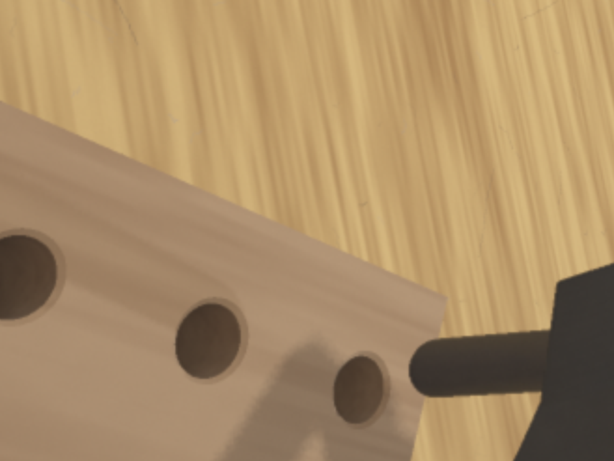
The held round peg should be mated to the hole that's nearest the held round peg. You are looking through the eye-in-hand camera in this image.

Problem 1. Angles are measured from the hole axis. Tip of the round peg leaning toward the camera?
Yes

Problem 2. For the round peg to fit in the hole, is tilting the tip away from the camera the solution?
Yes

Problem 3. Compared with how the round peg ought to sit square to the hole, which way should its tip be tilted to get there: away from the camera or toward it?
Away from the camera

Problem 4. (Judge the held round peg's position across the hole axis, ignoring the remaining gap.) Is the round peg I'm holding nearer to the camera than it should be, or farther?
It's nearer than it should be.

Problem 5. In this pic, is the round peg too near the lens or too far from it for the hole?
Too near

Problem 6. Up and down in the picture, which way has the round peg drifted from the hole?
Up

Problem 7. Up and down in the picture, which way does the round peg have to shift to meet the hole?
Down

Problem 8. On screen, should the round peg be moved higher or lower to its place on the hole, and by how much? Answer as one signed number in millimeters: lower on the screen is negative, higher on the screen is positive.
-2.5 mm
